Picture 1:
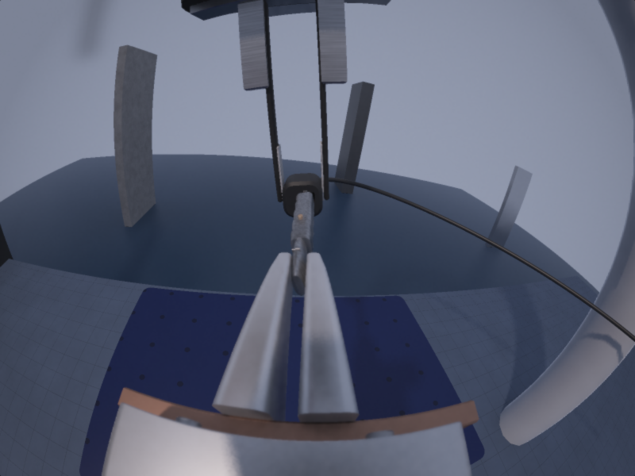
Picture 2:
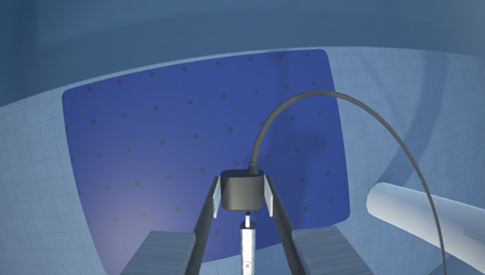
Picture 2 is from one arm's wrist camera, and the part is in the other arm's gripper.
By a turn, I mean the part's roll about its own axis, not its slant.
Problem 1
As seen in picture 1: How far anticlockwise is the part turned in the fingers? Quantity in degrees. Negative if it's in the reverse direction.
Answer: +9.6

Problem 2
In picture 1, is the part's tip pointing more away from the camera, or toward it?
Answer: Away

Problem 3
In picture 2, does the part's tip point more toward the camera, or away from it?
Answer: Toward
